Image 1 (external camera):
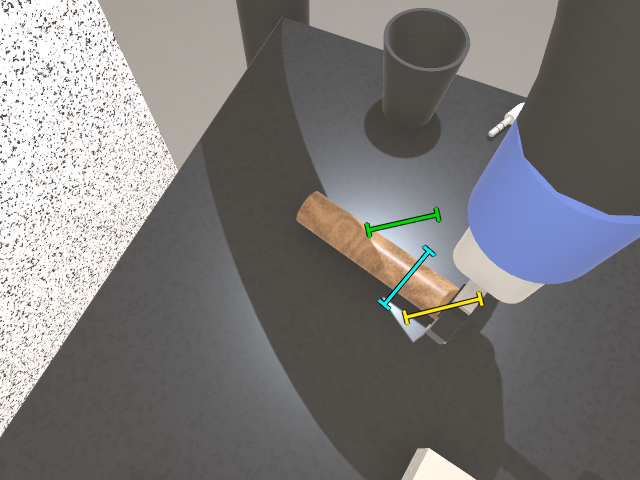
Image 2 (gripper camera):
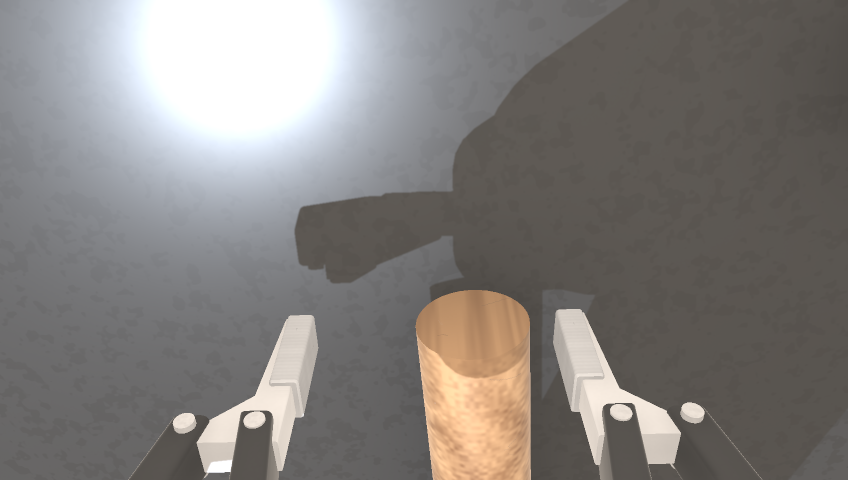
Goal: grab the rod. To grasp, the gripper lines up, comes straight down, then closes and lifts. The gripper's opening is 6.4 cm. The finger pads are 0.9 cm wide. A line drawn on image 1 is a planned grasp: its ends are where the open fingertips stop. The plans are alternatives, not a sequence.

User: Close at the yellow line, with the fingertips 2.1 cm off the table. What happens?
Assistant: It slips out as the fingers close.

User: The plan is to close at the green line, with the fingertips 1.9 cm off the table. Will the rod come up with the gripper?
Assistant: No.
